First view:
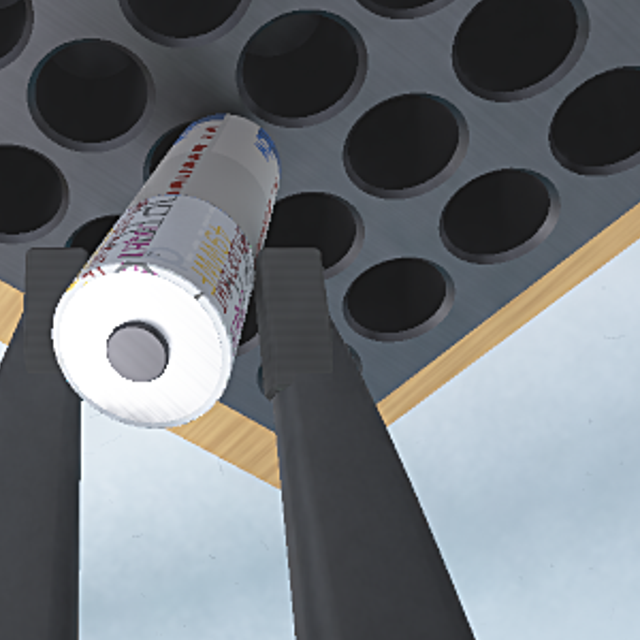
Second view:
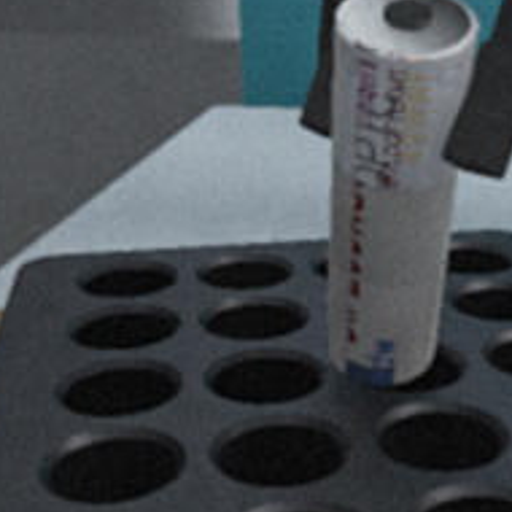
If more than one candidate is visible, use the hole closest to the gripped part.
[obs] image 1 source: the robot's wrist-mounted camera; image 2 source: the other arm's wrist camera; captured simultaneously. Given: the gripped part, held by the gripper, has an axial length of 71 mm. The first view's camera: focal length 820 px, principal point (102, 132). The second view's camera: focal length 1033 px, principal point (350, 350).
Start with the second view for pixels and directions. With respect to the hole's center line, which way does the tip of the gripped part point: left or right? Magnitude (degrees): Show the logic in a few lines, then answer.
Tip at (380, 345)
50 mm back along its center line: (397, 132)
If it were straight, that would be at (383, 87)
The difference has a component of 15.8 px right
At about 5.97 px/mm, that's 15.8 / 5.97 = 2.6 mm
Its tail end leans asin(2.6 / 50) = 3° that way, so its tip points left
Answer: left, 3 degrees
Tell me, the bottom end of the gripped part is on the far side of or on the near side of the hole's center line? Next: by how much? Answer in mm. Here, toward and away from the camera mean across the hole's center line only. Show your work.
The second view: tip at (380, 345), hole at (406, 364)
The first view: tip at (225, 166), hole at (204, 172)
Let g be the gap along the axis, d the offset away from the second view's camera, and s the offset to the right in the second view
s ≈ -5.3 mm
In the second view it looks 3.5 mm out along the axis: 0.9 g + 0.45 d + 0.01 s = 3.5
In the first view it looks 4.2 mm across the axis (right is positive): 0.47 d - 0.88 s = 4.2
Solving: g = 4.4 mm, d = -1.0 mm
Answer: near side, 1.0 mm
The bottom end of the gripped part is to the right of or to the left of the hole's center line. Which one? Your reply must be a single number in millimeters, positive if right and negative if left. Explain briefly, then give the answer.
Tip at (380, 345), hole at (406, 364)
Gap along the axis ≈ 4.3 mm
Pushed straight in, it lands at (380, 365)
Its miss has a component of 26.6 px left
Scale that way ≈ 5.06 px/mm
Offset = 26.6 / 5.06 = 5.3 mm
Answer: -5.3
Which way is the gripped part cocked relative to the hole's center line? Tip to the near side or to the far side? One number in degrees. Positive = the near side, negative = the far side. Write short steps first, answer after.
If it were straight, the gripped part would be seen about 65° from end-on
It's seen about 43° from end-on
Its tail end leans 65 - 43 = 22° to the near side, so its tip points to the far side
Answer: -22
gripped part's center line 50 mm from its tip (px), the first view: (173, 275)
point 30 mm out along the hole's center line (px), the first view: (223, 269)
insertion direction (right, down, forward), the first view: [0.00, -0.50, 0.87]
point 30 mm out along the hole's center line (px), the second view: (410, 219)
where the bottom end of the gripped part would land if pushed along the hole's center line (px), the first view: (222, 154)
